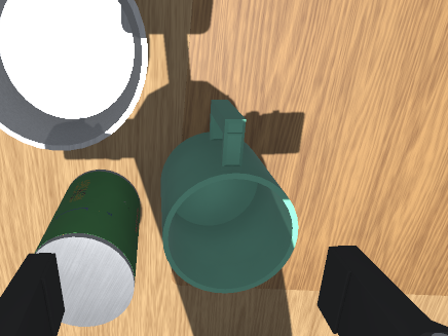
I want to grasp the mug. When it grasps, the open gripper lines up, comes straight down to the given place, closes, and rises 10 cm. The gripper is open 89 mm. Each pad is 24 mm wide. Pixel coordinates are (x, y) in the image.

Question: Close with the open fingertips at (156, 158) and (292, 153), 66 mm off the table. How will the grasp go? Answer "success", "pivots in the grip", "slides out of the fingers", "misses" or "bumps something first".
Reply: success
